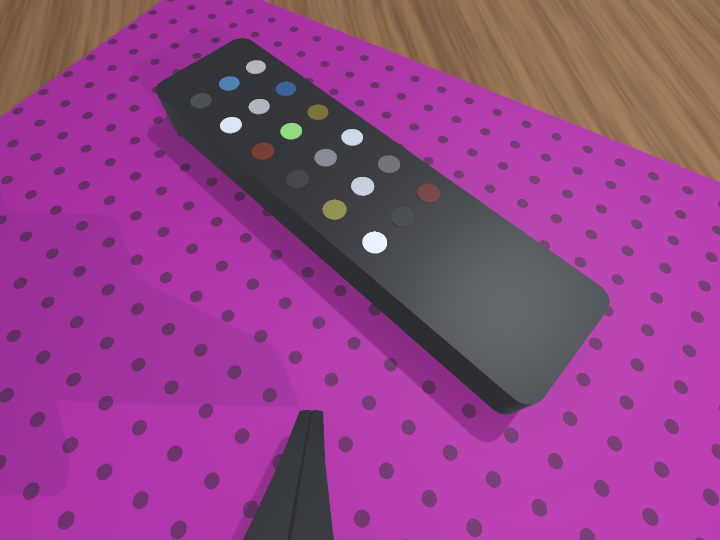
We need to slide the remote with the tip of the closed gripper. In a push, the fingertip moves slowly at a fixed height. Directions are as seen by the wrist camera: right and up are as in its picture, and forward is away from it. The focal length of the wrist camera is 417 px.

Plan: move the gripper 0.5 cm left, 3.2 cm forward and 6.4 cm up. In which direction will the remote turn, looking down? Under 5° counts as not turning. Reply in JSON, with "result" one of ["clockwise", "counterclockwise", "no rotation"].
{"result": "clockwise"}
